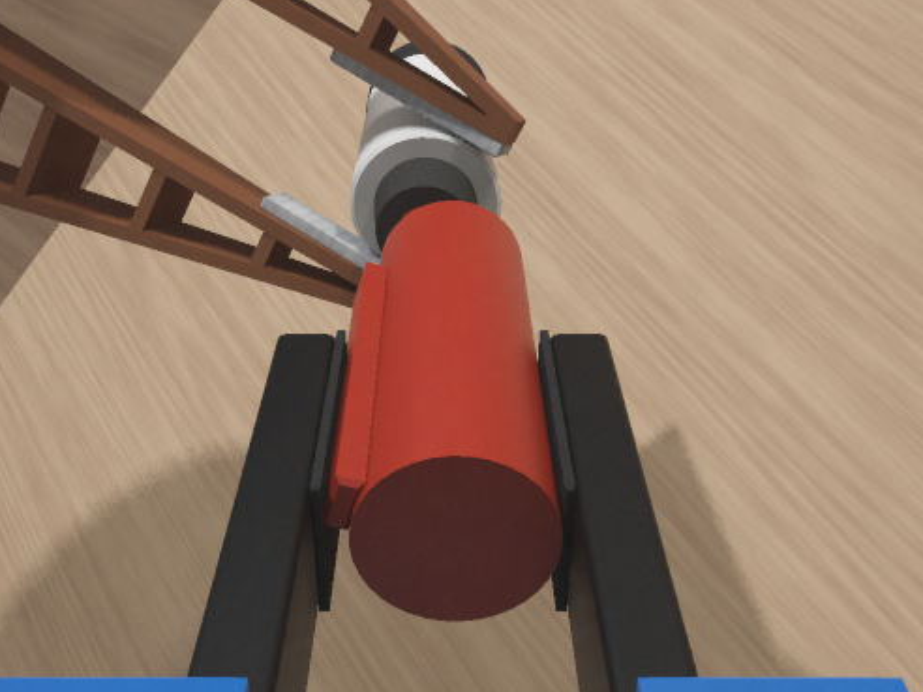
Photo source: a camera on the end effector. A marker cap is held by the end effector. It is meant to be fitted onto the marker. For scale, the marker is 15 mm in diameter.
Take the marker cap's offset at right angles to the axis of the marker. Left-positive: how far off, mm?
-3.5 mm
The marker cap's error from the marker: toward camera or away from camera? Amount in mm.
Toward camera, 1.5 mm.
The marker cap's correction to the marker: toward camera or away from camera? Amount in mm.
Away from camera, 1.5 mm.
